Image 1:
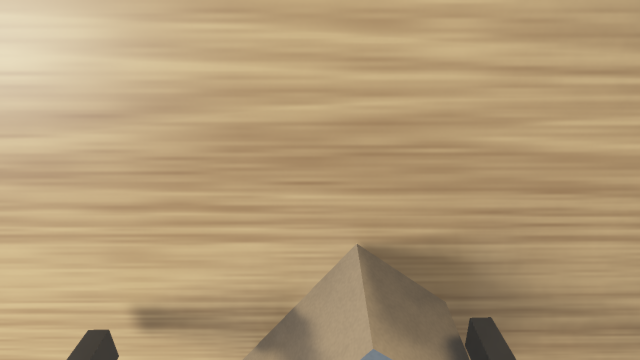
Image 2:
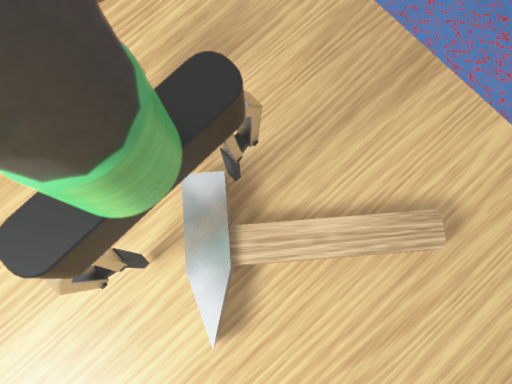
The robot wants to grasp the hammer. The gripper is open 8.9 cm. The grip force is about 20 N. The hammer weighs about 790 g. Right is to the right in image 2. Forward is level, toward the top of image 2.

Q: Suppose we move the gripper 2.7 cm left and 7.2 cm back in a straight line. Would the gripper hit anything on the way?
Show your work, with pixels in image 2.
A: Path of the gripper's tip: [189, 217] to [149, 315]
Height above the table: 0.8 cm to 0.8 cm
After 0.4 cm, a finger hits the hammer at [226, 178].
Answer: Yes.
